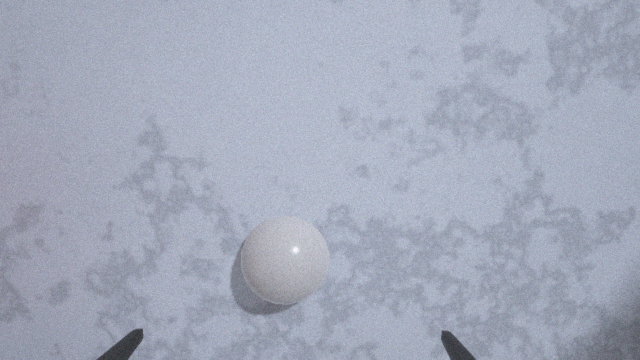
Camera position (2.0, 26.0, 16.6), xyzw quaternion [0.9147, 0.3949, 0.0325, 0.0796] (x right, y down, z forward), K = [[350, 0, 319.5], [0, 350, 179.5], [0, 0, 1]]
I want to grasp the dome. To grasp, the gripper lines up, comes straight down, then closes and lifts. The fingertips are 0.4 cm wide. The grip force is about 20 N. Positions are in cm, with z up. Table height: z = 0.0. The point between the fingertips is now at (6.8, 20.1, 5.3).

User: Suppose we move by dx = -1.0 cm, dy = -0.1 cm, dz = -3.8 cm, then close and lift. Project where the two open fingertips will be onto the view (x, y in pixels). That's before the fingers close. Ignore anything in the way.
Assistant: (167, 269) and (397, 270)

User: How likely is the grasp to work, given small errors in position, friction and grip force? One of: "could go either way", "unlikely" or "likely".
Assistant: unlikely

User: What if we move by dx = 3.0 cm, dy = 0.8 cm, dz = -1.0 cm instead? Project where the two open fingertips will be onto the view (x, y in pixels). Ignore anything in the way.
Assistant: (226, 355) and (496, 357)

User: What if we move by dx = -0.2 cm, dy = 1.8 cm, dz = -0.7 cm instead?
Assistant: (181, 287) and (469, 289)
